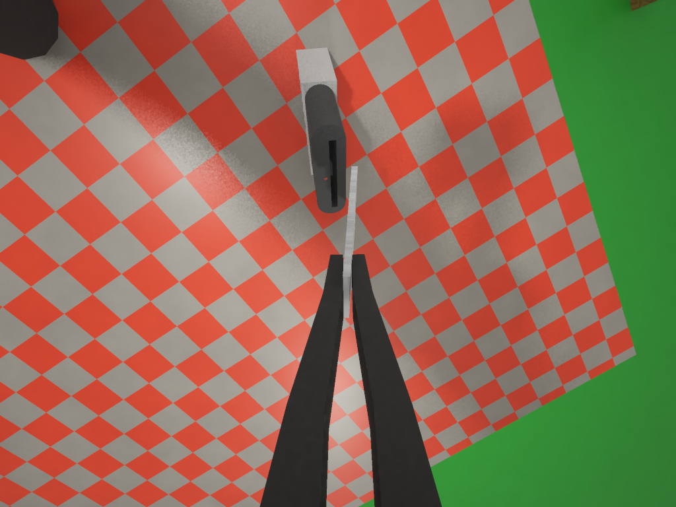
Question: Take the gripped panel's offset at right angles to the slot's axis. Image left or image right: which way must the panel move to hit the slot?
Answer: Image left

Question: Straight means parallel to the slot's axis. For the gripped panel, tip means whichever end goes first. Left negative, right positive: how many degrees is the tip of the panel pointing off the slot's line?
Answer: 13°

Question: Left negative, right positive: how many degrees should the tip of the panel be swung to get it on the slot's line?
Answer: -13°

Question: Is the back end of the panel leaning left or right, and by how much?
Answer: Left, 13°

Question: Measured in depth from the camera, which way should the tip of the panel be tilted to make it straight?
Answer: Away from the camera

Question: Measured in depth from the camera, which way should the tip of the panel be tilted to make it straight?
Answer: Away from the camera

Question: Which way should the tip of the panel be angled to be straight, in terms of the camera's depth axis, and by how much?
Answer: Away from the camera, 2°

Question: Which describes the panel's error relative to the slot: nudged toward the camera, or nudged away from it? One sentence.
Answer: It's nudged away from the camera.

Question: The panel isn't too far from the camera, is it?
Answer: Yes, it is.

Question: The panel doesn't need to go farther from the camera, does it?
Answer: No, it doesn't.
